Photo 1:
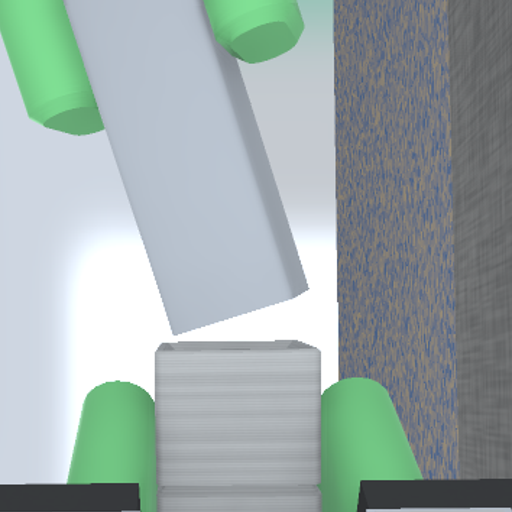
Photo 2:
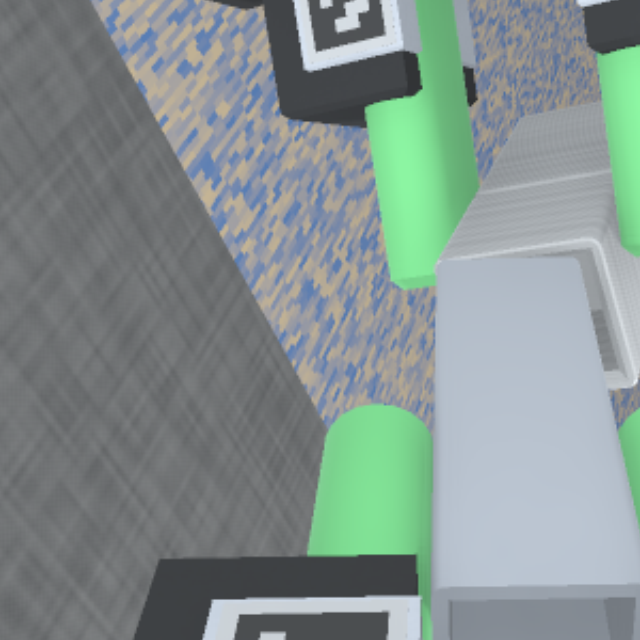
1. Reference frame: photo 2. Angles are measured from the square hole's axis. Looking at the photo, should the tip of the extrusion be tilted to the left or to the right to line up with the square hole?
To the right.
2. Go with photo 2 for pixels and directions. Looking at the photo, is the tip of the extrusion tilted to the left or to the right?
To the left.
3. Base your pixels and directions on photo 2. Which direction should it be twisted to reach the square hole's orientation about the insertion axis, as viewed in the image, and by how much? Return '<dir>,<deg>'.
counterclockwise,16
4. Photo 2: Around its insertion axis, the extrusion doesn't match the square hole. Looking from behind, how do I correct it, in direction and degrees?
Counter-clockwise by 16°
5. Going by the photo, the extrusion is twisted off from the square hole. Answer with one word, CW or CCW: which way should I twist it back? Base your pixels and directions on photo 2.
CCW
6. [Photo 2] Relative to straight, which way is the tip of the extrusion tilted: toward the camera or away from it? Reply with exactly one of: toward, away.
away
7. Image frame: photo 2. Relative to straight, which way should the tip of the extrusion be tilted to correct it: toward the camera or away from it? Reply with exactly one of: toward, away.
toward
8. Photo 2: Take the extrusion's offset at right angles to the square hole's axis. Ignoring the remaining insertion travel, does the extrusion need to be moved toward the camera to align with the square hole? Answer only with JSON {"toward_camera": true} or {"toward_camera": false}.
{"toward_camera": false}
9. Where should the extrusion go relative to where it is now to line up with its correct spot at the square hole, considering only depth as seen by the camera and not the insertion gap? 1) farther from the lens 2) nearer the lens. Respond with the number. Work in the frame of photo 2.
1
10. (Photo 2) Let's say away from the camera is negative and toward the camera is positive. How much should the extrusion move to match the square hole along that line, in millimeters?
-3 mm
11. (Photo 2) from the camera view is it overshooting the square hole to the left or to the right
to the left
